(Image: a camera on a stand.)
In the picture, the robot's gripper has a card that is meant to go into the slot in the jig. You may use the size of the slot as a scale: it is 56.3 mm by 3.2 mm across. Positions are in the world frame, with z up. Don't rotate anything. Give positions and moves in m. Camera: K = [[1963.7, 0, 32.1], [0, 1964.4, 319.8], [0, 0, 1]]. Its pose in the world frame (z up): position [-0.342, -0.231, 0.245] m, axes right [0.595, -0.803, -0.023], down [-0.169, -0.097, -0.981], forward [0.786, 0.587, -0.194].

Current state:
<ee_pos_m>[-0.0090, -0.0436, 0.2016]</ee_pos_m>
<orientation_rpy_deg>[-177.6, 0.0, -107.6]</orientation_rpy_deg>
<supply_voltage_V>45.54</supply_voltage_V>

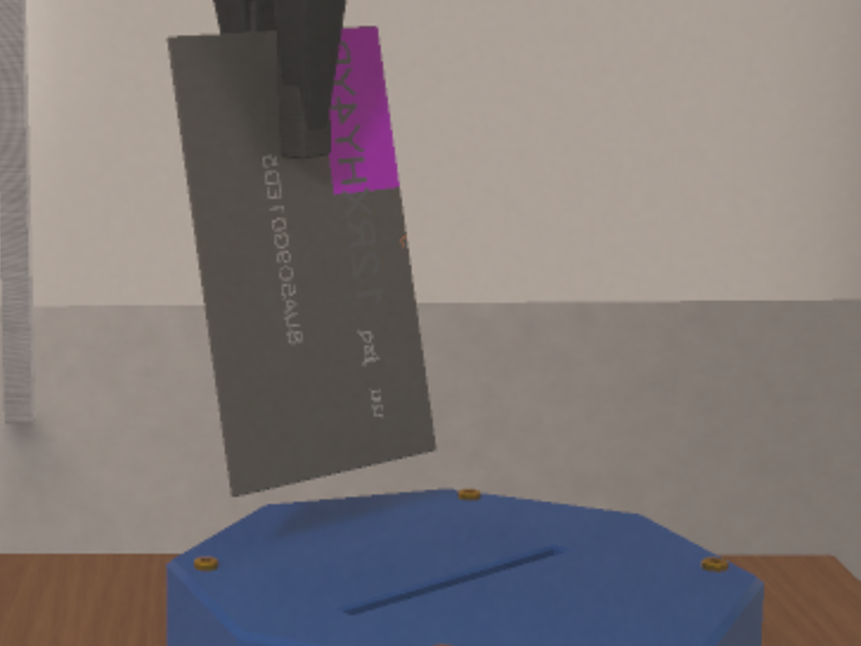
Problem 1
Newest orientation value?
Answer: [-177.6, 0.0, -107.6]
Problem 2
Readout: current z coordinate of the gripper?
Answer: 0.2016 m
